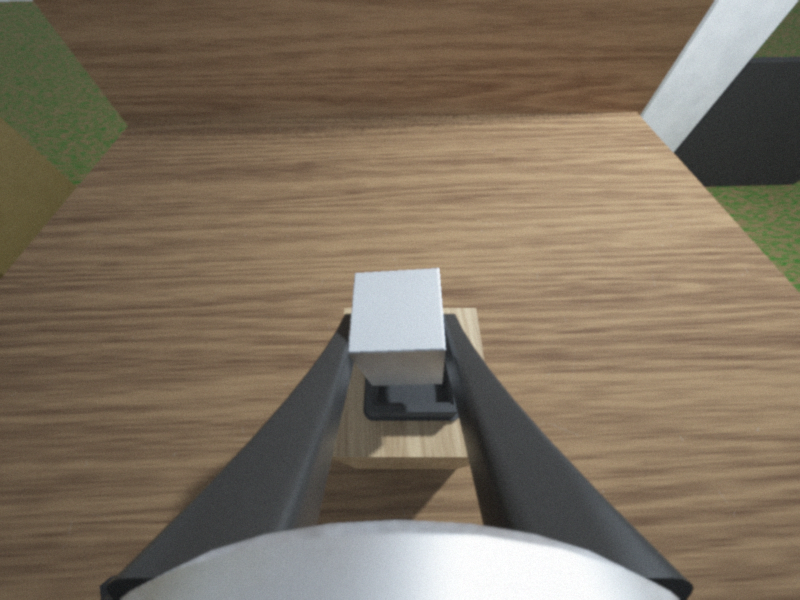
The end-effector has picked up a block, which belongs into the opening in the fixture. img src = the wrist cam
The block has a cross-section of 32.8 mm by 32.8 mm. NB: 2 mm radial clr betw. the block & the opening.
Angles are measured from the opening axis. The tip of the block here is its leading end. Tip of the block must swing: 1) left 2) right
1
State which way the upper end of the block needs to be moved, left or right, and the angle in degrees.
Right, 5 degrees
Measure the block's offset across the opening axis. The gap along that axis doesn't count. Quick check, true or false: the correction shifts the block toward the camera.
True
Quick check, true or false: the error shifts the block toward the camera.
False
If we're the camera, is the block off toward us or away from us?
away from us
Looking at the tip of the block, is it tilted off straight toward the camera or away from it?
Away
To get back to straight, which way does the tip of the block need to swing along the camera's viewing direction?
Toward the camera
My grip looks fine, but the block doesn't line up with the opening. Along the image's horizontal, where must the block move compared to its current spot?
To the right of it.
